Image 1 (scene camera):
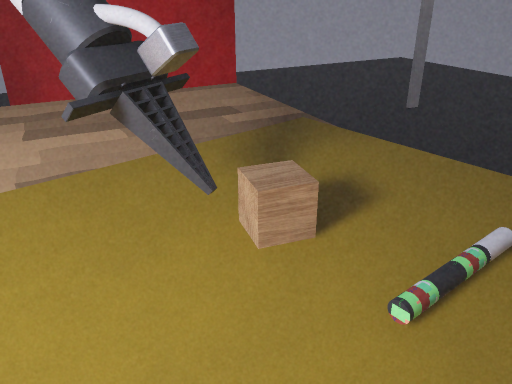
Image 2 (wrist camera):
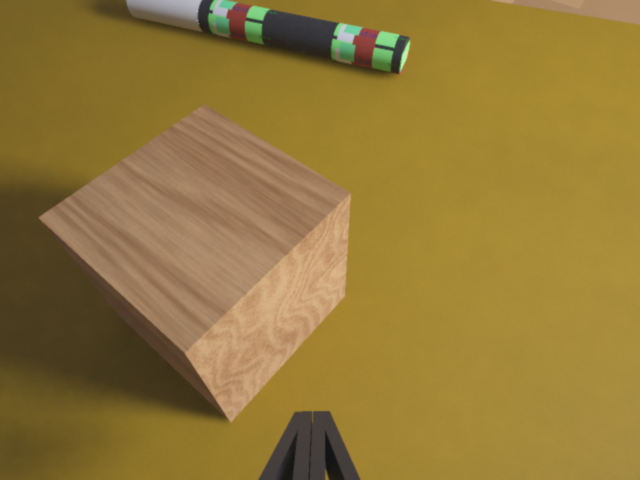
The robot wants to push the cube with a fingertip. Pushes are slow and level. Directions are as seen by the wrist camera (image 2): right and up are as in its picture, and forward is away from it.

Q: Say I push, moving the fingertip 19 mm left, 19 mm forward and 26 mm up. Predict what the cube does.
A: It slides along with almost no turn.

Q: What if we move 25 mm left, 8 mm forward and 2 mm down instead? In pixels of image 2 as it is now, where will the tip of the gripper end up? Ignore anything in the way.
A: (199, 422)

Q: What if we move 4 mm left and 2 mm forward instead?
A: (293, 422)

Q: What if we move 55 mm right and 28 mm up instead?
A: (590, 284)

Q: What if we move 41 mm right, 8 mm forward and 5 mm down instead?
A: (503, 435)
